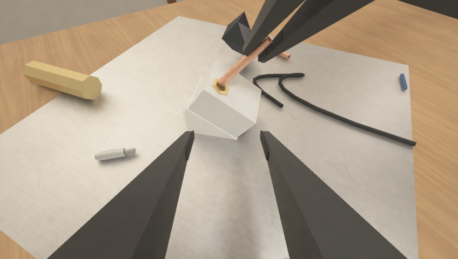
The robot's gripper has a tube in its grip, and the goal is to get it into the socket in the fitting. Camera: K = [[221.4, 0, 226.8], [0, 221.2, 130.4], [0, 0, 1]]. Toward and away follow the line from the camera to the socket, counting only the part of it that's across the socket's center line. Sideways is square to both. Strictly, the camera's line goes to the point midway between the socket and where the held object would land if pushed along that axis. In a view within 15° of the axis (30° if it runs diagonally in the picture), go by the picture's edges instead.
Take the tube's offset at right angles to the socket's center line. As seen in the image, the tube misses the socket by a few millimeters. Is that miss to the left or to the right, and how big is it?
To the left, 2.4 mm
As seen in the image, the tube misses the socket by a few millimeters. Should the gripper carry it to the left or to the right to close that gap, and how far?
To the right, 2.4 mm
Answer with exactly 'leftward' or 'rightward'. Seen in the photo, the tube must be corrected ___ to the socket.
rightward
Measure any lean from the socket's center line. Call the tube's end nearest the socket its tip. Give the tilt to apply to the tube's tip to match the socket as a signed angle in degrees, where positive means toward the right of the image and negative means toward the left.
+5°
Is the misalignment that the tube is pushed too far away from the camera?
Yes
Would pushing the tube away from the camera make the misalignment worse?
Yes
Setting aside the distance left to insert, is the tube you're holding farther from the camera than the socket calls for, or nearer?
Farther
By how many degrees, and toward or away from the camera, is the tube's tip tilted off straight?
3 degrees, toward the camera.
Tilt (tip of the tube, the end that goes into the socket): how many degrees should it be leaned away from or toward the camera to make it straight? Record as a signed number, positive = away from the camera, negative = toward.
3°
